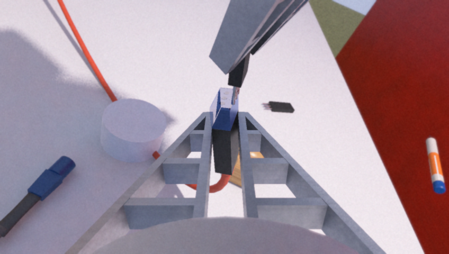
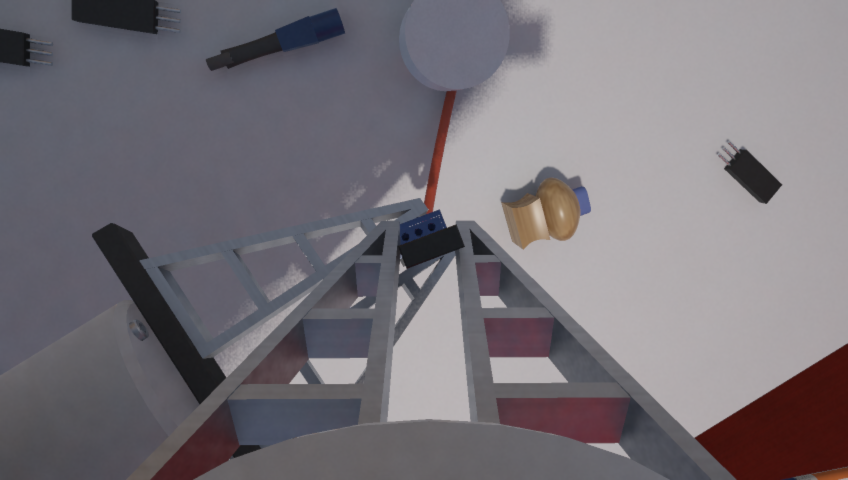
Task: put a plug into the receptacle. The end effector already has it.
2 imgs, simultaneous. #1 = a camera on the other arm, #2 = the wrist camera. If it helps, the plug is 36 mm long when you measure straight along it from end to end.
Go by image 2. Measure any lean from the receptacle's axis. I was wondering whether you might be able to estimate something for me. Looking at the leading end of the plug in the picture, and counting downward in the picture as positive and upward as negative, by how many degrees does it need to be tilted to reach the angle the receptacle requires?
+7°

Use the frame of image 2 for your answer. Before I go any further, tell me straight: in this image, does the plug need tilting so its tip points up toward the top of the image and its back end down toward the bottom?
No

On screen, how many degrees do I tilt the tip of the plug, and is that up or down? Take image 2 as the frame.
7°, down

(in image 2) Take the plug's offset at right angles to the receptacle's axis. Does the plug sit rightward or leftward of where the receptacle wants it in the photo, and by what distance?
Rightward, 1.4 mm

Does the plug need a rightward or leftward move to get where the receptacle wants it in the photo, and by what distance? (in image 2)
Leftward, 1.4 mm

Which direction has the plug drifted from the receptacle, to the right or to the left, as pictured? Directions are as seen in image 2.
It has drifted to the right.

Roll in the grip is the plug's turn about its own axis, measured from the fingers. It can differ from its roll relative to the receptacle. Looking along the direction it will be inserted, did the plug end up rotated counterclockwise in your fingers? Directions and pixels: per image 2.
Yes

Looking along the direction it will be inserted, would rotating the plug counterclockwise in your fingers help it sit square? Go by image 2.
No

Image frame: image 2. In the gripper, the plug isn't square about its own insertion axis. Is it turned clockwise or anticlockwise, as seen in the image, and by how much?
anticlockwise, 20°

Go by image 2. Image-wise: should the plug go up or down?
Up

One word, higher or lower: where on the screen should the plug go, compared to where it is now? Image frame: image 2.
higher

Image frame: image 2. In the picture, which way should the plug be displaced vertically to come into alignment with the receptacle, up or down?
Up

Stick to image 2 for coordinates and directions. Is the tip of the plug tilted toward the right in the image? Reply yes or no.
no
